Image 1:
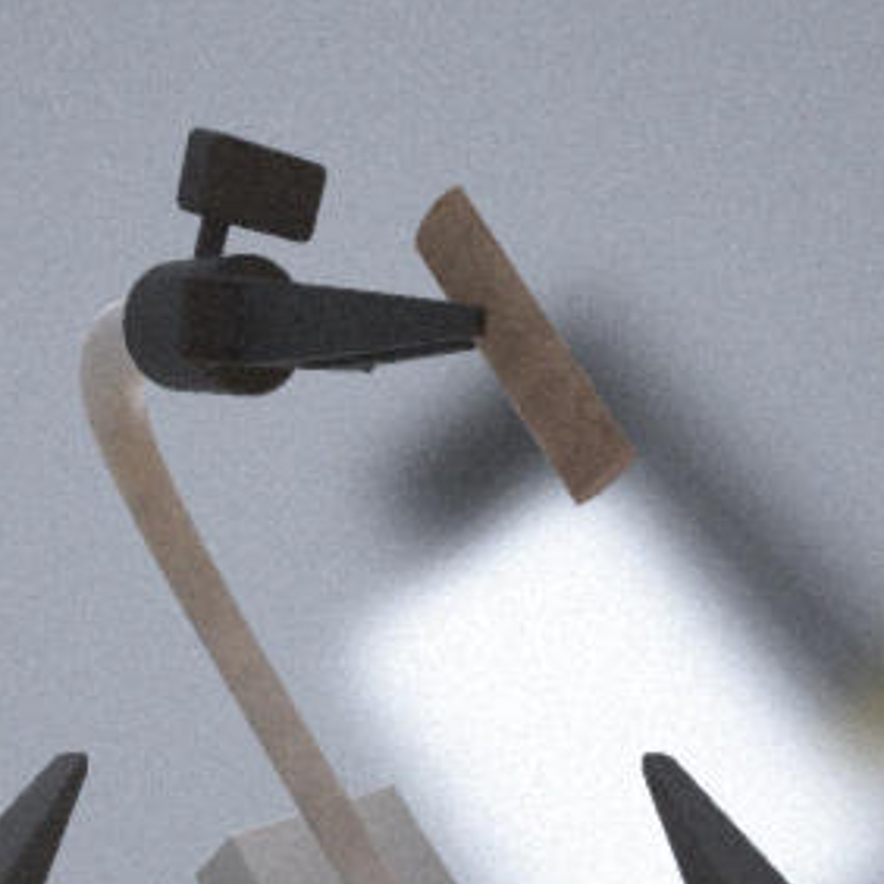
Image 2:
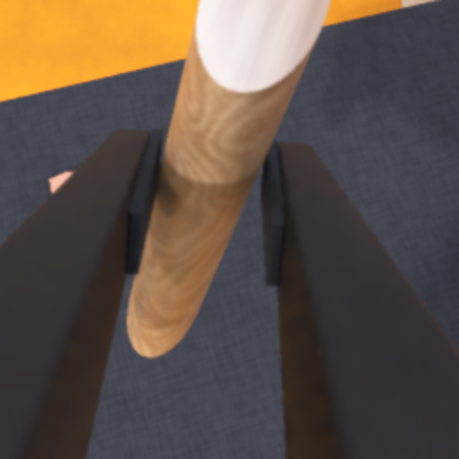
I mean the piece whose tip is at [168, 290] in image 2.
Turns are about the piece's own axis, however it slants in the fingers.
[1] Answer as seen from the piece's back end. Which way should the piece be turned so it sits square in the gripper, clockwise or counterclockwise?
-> counterclockwise

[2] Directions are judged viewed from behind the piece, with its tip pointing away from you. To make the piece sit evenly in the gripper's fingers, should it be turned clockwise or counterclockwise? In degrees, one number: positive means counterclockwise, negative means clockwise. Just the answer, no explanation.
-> 15

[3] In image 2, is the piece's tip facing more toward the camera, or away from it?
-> away

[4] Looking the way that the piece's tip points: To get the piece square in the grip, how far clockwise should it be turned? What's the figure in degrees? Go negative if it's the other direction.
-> -15
